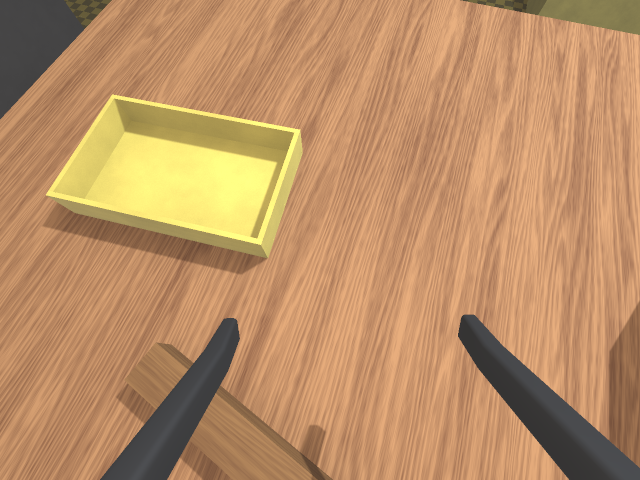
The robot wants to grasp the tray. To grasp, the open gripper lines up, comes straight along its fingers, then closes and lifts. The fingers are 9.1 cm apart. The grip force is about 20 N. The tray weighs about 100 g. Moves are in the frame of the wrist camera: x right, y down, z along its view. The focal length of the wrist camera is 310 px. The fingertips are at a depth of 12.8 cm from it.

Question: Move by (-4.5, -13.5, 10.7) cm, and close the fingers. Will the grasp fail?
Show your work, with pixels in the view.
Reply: Open fingertips: (215, 111) and (336, 108)
Their height above the table: 5.3 cm
Way in: clear.
Between the pads: nothing. They close 2.7 cm short of it.
Answer: Yes

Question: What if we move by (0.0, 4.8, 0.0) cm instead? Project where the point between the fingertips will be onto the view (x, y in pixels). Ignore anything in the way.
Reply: (348, 443)

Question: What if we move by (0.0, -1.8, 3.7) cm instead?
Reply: (342, 275)

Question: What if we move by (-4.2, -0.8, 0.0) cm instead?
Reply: (246, 309)

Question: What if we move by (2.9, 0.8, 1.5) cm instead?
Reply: (408, 334)
